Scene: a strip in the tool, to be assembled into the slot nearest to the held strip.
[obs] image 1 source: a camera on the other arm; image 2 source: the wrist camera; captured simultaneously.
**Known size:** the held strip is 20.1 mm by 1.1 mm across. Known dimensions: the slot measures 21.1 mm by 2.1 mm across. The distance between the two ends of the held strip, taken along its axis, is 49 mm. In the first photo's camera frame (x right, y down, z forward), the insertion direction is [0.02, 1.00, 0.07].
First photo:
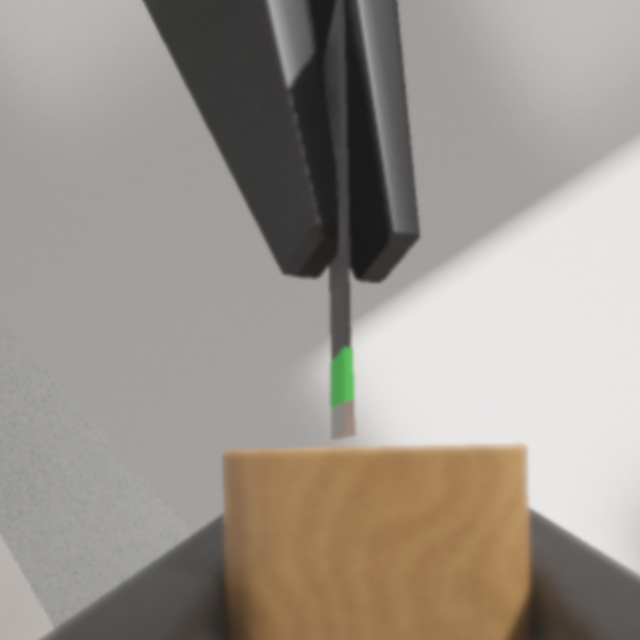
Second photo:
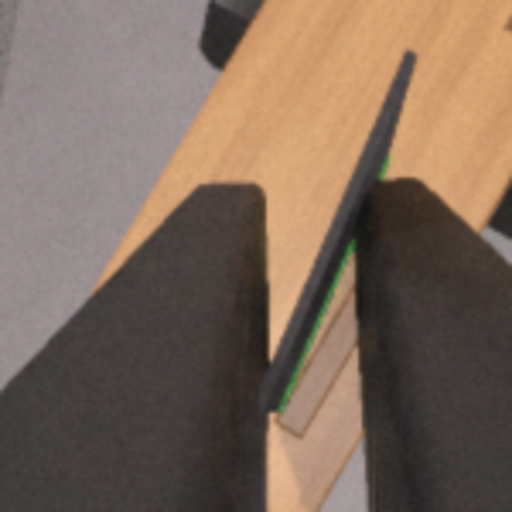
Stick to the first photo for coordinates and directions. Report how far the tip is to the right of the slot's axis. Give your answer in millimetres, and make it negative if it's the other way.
2.7

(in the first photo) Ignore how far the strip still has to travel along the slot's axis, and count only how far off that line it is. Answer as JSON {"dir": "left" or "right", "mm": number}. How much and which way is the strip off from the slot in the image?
{"dir": "right", "mm": 2.7}

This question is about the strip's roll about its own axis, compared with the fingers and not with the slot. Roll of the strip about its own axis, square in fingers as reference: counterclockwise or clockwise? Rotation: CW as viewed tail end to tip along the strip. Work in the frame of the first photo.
Clockwise

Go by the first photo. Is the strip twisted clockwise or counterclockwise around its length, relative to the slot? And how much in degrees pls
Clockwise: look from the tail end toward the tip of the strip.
Counterclockwise, 7.0°
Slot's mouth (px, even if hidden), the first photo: [321, 453]
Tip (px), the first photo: [342, 437]
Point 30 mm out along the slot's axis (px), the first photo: [315, 208]
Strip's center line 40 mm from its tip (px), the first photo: [334, 107]
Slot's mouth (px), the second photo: [357, 310]
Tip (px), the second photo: [328, 289]
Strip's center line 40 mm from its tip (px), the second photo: [333, 245]
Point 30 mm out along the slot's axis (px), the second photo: [367, 285]
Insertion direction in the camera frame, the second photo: [0.00, 0.07, 1.00]
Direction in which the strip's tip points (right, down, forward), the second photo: [0.00, 0.07, 1.00]
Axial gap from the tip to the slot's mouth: 1.9 mm
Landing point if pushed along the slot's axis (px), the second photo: [328, 291]
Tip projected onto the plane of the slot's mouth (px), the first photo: [342, 453]

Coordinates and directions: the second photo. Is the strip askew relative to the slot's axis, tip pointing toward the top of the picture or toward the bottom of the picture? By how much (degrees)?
0.0°

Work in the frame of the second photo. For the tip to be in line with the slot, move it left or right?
Right

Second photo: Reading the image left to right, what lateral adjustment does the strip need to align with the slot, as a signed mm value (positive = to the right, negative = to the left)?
+2.3 mm
